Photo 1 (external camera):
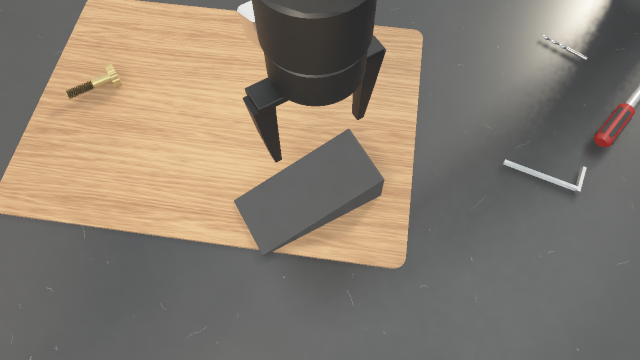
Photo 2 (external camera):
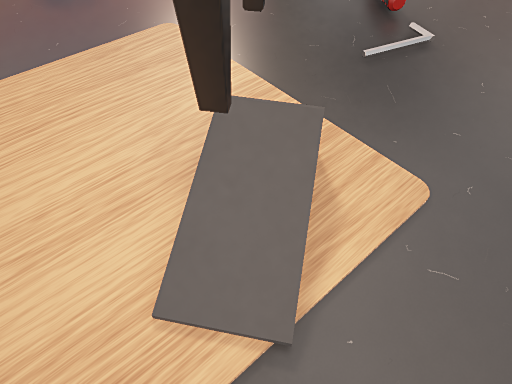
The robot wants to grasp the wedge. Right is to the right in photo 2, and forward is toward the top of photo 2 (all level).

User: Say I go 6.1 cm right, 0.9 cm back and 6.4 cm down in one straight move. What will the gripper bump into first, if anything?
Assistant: Nothing
